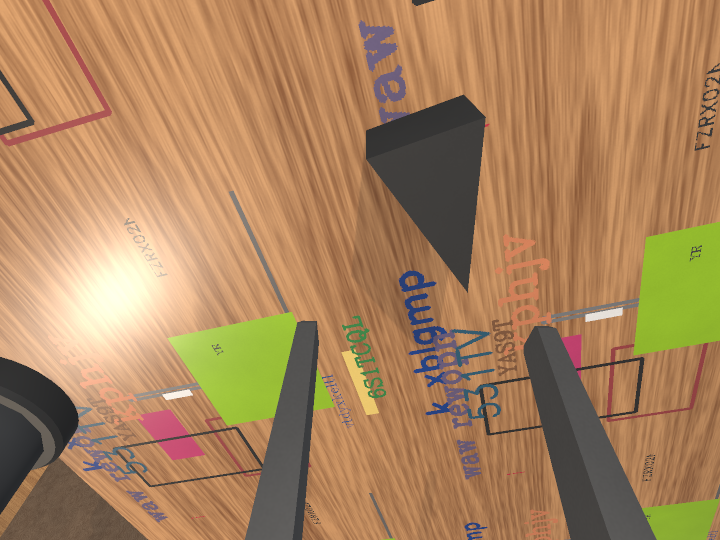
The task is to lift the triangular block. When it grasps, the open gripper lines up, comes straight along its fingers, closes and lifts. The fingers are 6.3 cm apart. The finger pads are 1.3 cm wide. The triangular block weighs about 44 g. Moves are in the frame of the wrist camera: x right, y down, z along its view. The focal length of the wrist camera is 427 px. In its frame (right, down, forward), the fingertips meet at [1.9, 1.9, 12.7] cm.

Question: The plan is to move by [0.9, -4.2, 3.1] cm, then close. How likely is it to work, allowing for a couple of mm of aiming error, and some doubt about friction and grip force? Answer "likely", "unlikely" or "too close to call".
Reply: too close to call

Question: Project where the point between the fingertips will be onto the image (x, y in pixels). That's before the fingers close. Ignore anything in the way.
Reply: [434, 208]

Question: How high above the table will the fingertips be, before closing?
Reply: 3.3 cm

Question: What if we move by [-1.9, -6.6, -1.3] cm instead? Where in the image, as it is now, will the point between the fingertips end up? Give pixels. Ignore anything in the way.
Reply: [360, 93]

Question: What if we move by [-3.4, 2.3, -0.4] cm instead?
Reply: [309, 416]

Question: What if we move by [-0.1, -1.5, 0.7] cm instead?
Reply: [416, 281]
